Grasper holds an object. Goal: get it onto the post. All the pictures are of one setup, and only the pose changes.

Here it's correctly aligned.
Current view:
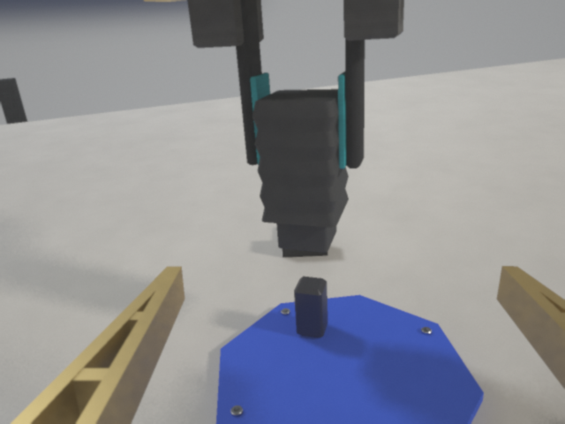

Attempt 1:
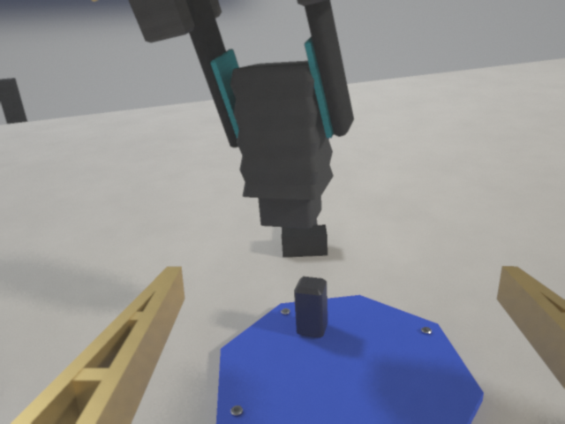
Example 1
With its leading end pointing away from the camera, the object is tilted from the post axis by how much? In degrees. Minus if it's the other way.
-2
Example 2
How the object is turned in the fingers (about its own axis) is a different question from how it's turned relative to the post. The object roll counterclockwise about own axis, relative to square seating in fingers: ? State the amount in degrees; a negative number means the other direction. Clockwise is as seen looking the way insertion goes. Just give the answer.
6
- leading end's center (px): (292, 217)

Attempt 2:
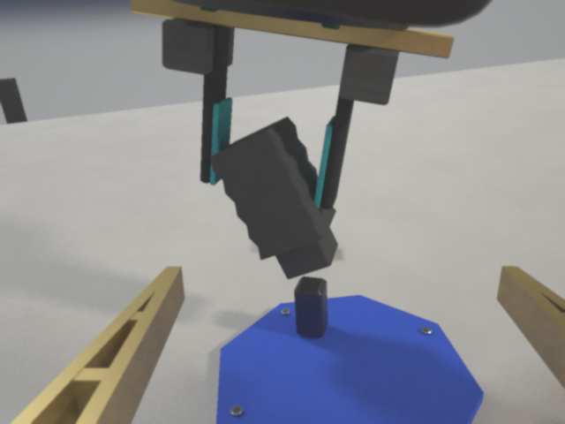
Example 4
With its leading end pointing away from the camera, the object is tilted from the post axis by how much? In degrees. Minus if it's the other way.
-7
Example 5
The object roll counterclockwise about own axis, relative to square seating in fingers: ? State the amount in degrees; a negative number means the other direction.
-1
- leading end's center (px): (313, 261)

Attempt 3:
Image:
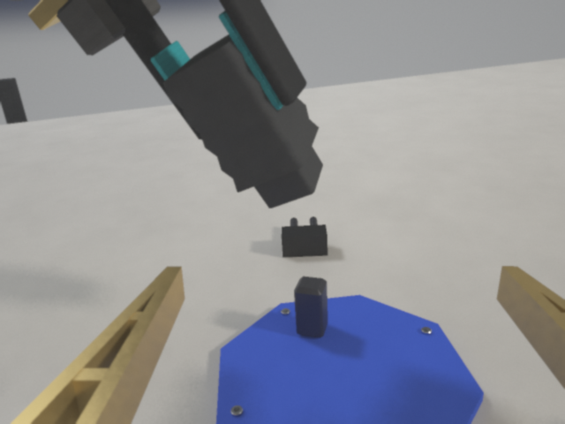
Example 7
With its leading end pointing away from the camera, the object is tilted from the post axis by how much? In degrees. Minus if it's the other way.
8
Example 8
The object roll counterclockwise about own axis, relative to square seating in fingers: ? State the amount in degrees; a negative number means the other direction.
11
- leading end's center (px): (296, 186)

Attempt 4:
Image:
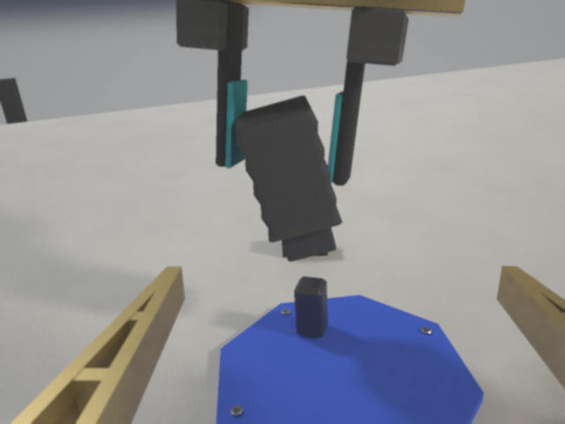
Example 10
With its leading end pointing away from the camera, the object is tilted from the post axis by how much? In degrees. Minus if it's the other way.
3
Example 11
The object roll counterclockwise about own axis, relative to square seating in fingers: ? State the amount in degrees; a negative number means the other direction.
21
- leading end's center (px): (310, 244)

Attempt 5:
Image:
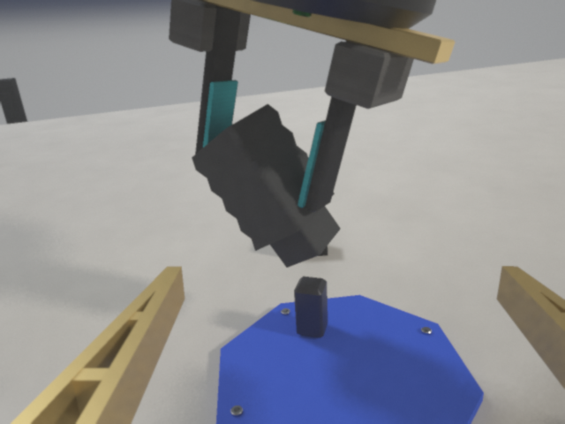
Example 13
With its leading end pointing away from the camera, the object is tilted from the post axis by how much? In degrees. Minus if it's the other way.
-11
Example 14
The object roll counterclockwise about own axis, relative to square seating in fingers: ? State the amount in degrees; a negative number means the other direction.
7
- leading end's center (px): (313, 248)

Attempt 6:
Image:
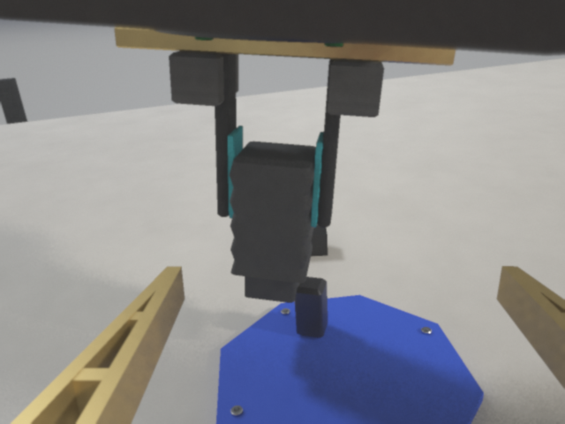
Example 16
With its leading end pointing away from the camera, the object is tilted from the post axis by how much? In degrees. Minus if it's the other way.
2
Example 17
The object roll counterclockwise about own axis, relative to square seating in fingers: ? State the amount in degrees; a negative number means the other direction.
0
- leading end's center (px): (273, 286)

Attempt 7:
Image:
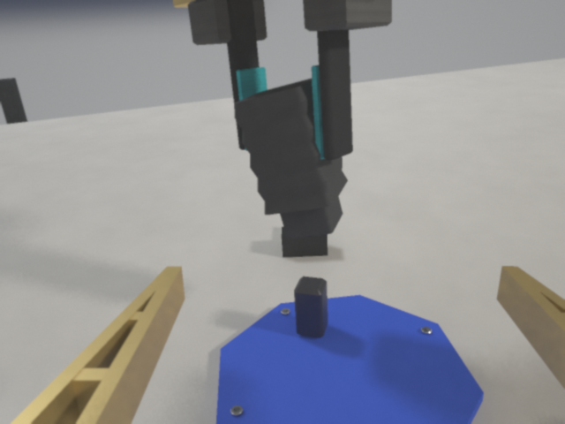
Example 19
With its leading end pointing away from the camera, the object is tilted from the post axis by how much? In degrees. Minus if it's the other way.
-3
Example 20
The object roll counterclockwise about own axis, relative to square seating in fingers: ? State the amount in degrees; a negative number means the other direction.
22
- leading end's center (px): (315, 225)
